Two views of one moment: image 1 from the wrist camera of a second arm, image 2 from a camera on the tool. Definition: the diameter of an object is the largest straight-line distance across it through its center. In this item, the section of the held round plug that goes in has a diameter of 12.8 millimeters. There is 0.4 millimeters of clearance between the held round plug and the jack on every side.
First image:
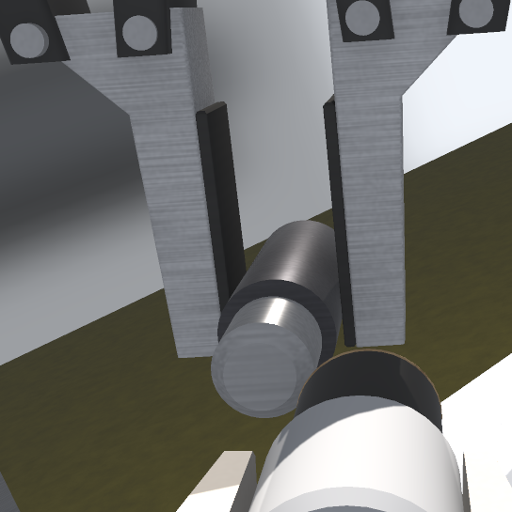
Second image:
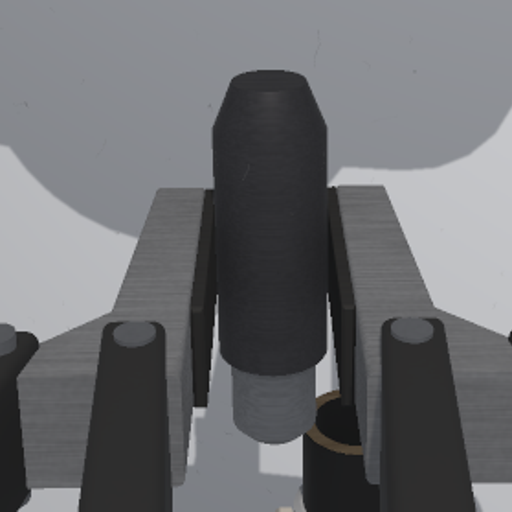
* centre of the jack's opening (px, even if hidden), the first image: (369, 417)
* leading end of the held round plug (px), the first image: (259, 377)
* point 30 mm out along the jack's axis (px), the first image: (378, 329)
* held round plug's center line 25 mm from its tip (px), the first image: (287, 309)
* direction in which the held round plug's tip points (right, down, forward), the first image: [0.00, 0.25, -0.97]
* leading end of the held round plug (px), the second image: (274, 426)
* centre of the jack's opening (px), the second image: (356, 419)
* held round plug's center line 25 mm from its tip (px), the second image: (272, 279)
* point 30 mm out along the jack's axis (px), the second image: (358, 247)
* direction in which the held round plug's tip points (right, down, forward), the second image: [0.02, 0.96, 0.29]
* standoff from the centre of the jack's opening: 2.4 mm
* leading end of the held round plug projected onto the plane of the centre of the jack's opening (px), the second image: (274, 440)
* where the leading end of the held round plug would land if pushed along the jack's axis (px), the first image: (256, 385)
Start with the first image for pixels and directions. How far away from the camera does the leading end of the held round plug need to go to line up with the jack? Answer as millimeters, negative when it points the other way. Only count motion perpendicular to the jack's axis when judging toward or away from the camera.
0.6
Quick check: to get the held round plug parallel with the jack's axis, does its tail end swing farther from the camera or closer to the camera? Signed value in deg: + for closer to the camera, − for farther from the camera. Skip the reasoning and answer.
0
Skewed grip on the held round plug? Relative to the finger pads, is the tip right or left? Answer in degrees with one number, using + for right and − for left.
0
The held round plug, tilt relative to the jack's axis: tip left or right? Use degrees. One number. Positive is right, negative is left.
0
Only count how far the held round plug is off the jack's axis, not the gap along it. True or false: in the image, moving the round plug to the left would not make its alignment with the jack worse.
False
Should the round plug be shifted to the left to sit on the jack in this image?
No
